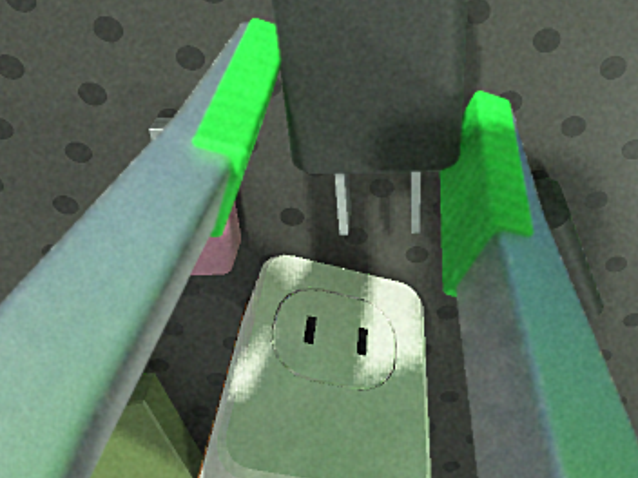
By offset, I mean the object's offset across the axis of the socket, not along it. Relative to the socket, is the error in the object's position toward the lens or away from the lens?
Toward the lens

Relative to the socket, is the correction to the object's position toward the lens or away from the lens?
Away from the lens

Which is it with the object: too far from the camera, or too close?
Too close to the camera, 12.3 mm.

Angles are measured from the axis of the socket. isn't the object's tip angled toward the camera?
no

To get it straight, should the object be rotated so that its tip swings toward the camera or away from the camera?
Toward the camera

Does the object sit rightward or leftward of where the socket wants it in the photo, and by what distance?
Leftward, 1.8 mm

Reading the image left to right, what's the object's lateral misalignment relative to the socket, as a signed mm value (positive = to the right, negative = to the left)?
-1.8 mm

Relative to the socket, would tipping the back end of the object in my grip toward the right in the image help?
Yes

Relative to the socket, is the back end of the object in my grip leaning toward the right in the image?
No

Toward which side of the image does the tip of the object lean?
Right
